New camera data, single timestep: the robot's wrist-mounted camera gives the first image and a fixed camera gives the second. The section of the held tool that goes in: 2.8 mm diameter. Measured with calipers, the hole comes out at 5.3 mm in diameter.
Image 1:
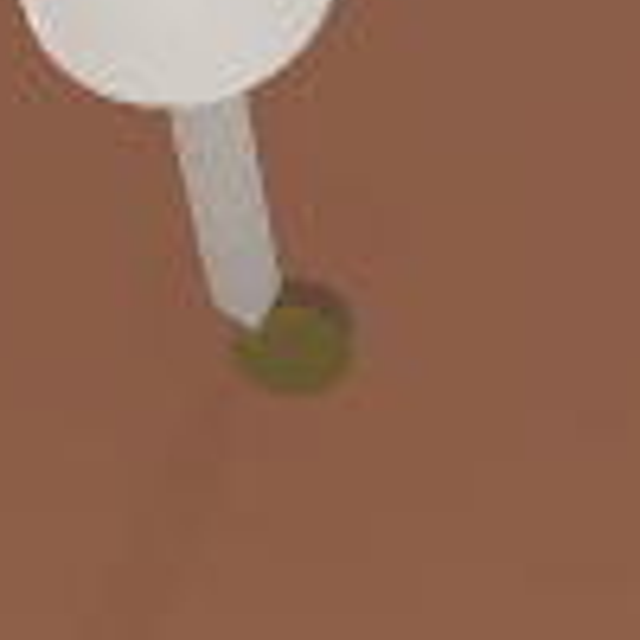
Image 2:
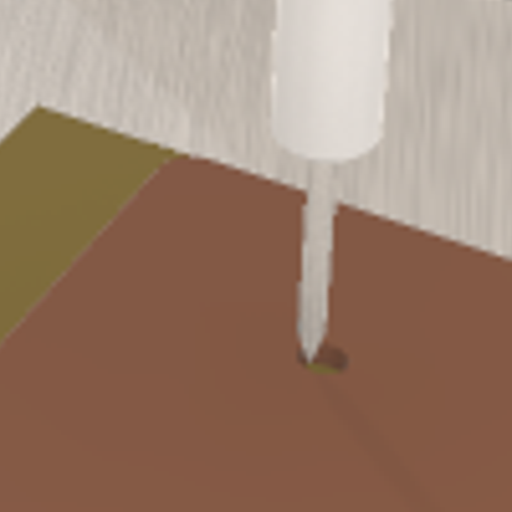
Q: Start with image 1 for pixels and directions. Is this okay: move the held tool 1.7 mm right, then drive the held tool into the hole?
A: No. Tilt the held tool's back end 7.6° right, pivoting on its lower end. Then make that move, and slide it straight in.
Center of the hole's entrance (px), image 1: x=292, y=337
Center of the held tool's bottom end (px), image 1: x=252, y=326
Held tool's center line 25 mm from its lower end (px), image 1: x=191, y=30
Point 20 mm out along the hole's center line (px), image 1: x=327, y=104
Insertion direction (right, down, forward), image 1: [0.02, 0.36, 0.93]
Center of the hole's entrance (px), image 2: x=323, y=358
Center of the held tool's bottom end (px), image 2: x=309, y=360
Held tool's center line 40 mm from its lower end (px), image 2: x=332, y=38
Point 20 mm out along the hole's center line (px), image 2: x=351, y=191
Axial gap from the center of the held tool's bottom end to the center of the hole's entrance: 0.2 mm
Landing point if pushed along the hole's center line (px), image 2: x=309, y=362
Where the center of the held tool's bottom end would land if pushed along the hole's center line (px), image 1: x=252, y=327
